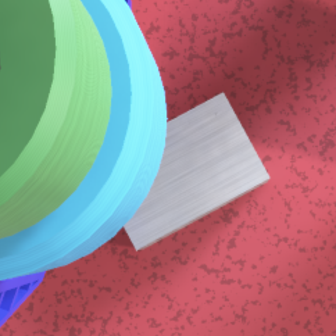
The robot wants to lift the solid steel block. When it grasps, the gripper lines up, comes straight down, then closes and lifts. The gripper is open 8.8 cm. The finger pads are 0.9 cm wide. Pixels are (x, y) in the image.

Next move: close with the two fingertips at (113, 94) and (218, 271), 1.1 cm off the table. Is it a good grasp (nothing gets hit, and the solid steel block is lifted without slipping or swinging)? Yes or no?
Yes
